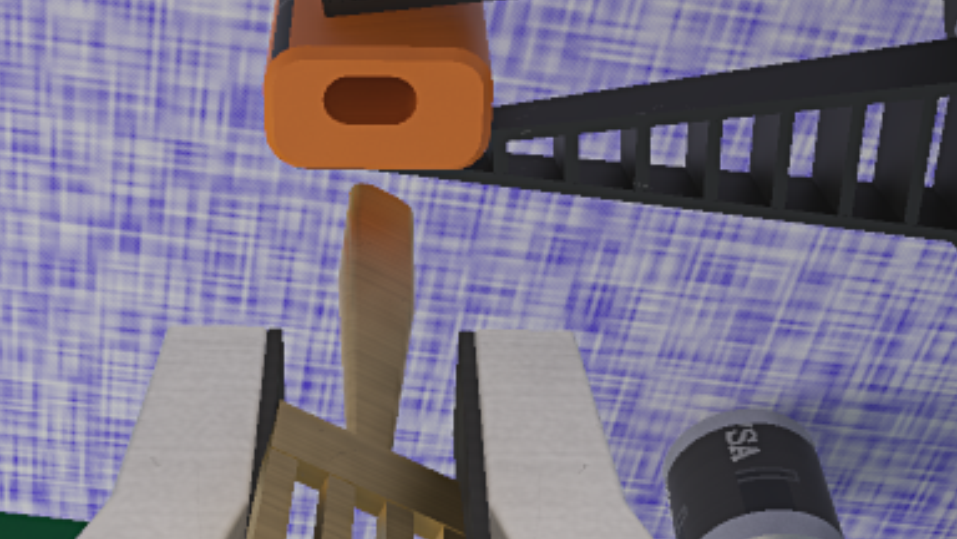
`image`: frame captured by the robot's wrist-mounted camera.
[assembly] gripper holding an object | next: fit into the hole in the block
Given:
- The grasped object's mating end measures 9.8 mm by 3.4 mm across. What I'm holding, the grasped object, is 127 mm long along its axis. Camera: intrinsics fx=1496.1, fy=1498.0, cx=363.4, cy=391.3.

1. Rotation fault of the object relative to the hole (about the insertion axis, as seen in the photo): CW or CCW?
CW
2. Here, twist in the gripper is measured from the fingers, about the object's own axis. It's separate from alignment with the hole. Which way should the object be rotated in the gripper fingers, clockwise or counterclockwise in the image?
Counterclockwise
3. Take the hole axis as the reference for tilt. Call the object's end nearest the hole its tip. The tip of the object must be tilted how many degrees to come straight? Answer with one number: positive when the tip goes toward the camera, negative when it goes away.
+15.5°
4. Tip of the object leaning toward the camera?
No
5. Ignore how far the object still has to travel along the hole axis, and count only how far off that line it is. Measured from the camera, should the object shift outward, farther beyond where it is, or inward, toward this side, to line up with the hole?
Inward
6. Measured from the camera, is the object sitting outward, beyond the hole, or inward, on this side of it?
Outward
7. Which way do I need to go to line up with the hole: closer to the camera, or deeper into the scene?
Closer to the camera.
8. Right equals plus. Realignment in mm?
-2 mm
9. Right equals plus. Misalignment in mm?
2 mm
